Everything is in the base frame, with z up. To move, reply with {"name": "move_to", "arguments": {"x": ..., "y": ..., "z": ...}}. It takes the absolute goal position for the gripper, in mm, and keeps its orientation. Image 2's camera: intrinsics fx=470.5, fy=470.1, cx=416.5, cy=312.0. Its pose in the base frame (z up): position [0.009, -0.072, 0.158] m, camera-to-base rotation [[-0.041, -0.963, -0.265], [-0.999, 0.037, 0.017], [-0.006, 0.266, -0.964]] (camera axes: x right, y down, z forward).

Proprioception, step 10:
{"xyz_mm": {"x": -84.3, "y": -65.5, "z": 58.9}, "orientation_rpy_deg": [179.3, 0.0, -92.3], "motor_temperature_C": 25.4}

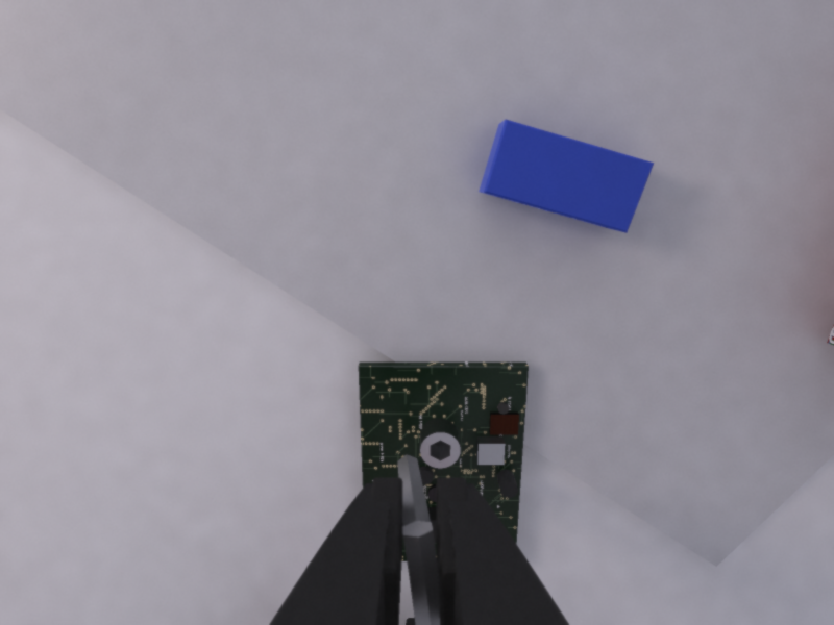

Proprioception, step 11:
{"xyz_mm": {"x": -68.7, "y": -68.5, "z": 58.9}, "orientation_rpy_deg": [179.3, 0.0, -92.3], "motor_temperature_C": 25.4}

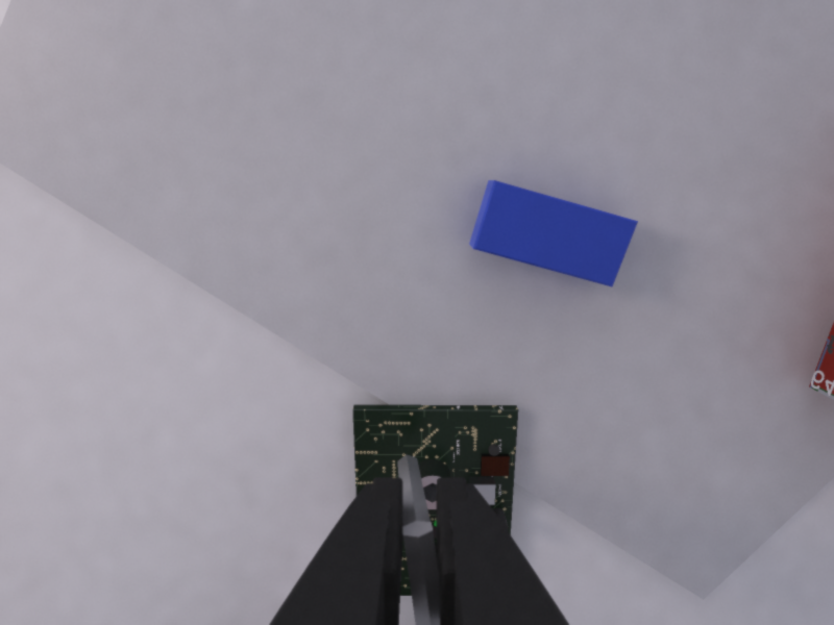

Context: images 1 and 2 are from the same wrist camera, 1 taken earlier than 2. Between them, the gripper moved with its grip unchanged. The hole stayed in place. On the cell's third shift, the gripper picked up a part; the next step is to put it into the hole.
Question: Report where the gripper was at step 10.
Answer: {"x": -84.3, "y": -65.5, "z": 58.9}

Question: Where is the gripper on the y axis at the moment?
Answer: -68.5 mm
